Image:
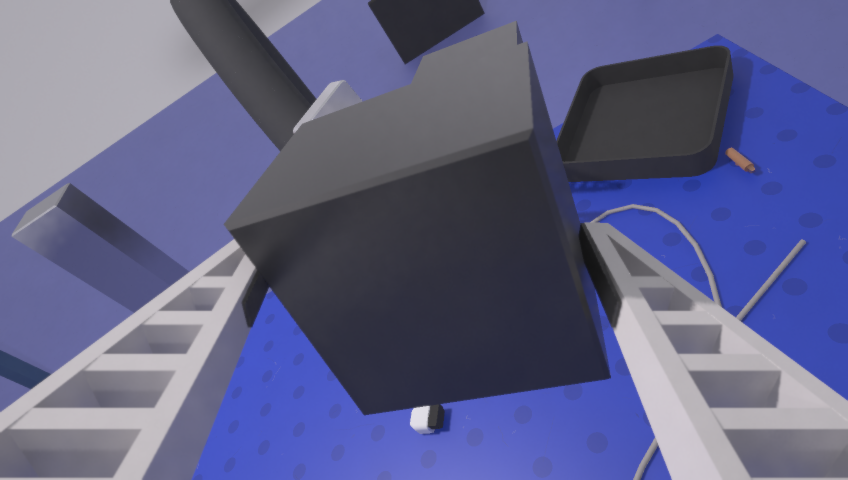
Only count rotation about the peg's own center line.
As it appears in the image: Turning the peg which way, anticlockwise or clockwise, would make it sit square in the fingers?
clockwise
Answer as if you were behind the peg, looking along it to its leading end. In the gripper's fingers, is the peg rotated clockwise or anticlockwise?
anticlockwise
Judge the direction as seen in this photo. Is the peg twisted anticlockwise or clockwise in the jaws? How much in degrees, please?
22.3° anticlockwise
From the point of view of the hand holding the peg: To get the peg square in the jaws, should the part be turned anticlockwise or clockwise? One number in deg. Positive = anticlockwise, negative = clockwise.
-22.3
